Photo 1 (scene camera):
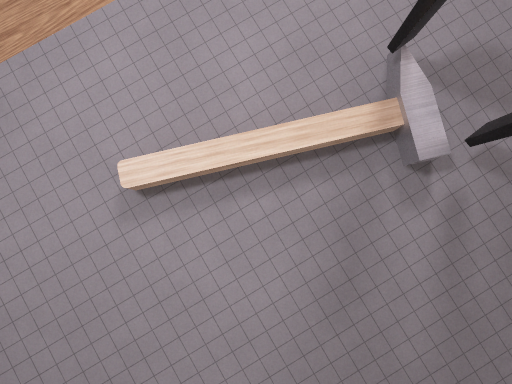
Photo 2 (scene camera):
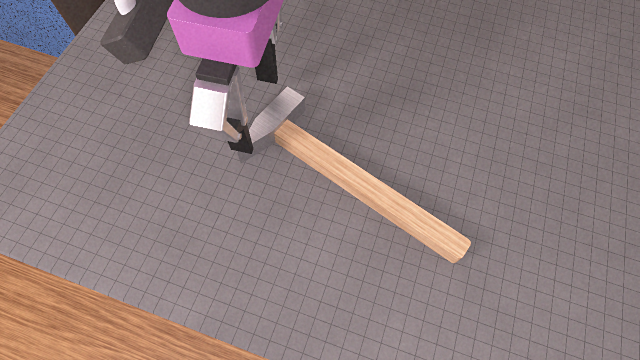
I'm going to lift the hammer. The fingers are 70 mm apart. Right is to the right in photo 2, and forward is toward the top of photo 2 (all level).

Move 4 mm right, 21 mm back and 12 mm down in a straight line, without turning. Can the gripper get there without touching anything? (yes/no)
no
